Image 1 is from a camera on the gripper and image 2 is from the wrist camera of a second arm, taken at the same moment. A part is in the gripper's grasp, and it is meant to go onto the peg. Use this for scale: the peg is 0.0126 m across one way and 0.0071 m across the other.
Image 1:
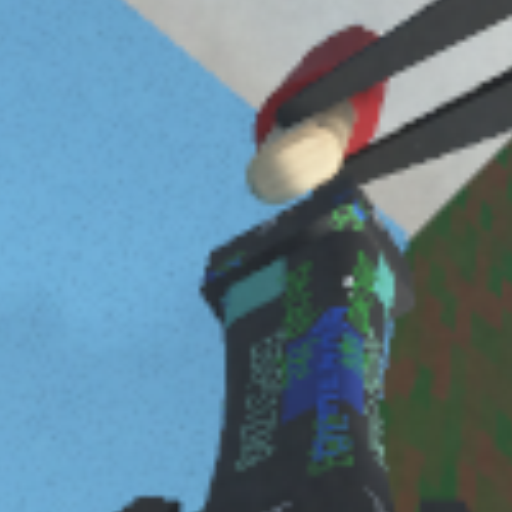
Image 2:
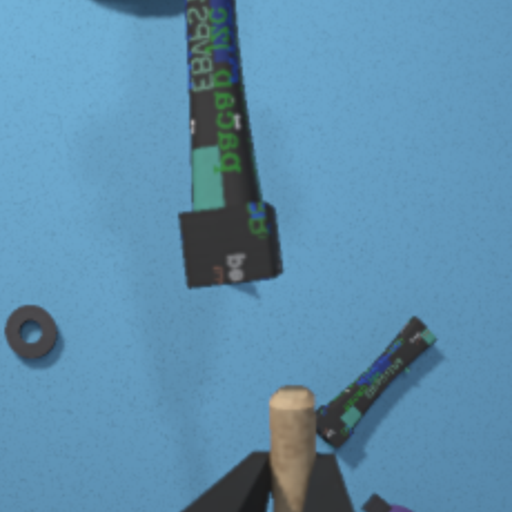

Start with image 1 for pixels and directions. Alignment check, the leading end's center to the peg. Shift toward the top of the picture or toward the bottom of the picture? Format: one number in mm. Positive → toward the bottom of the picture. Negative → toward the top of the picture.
-7.7
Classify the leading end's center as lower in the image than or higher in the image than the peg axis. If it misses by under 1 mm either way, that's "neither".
Lower
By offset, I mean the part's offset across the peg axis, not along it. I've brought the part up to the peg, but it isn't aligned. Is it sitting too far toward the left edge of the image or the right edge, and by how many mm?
The right edge, 3.4 mm
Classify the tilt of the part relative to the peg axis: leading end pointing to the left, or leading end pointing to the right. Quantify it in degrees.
3° left
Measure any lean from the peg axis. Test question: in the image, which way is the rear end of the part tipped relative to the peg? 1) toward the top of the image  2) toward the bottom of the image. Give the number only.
2
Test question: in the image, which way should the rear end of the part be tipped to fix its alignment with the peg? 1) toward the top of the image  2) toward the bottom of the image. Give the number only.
1
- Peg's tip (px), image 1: (292, 167)
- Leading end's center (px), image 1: (309, 262)
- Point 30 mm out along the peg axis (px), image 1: (266, 215)
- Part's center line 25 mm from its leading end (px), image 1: (304, 348)
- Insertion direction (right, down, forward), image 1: [-0.02, -0.02, 1.00]
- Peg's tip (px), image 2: (292, 391)
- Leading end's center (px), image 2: (238, 280)
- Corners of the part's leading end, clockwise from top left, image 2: (185, 289), (207, 282), (284, 273), (276, 279)
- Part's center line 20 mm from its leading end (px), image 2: (224, 155)
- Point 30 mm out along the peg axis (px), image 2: (291, 201)
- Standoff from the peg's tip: 17.6 mm
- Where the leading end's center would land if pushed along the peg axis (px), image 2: (240, 390)
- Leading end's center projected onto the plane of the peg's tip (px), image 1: (320, 229)
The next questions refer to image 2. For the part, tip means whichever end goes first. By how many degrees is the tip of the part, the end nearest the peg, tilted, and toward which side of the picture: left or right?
7° to the right
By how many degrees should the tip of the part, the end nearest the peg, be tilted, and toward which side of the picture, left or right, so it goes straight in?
7° to the left
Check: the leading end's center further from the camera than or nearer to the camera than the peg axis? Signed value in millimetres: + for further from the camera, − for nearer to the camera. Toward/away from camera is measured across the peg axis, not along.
1.6
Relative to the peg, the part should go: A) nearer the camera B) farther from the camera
A
